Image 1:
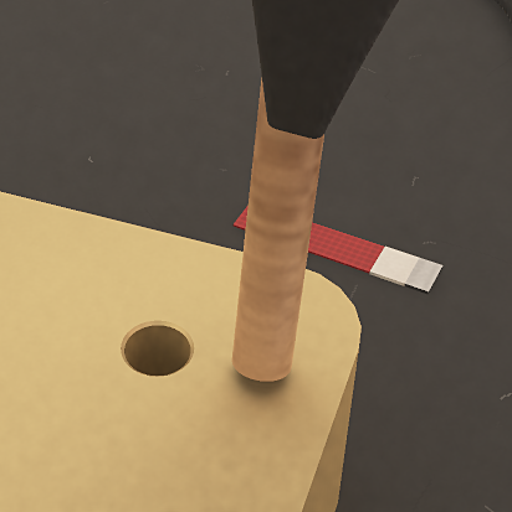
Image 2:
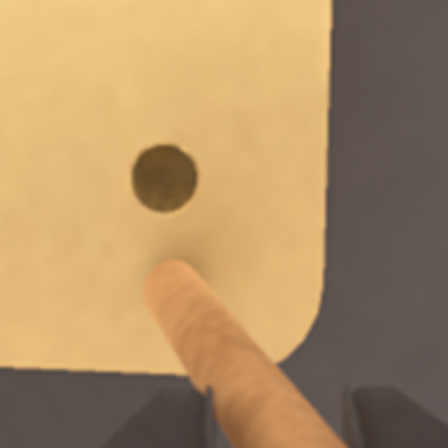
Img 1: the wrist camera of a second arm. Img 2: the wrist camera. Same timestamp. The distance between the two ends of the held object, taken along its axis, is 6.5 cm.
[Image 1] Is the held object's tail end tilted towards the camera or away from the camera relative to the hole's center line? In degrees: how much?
Away, 12.7°
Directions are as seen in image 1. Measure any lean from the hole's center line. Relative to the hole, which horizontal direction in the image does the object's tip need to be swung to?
Right
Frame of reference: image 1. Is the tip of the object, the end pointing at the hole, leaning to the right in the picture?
No
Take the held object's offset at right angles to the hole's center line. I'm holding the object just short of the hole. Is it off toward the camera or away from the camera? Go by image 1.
It's off toward the camera.
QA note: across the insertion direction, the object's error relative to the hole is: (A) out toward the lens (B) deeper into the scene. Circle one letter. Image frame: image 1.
A
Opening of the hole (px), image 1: (157, 347)
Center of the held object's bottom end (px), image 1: (261, 362)
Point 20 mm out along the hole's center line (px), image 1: (150, 229)
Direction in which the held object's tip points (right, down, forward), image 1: [0.00, 0.87, 0.48]
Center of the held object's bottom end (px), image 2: (171, 290)
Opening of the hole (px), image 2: (164, 179)
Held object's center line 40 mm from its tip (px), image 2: (262, 415)
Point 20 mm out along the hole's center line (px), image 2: (154, 211)
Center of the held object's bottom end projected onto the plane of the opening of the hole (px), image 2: (172, 288)
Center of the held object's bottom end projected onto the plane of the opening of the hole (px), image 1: (261, 367)
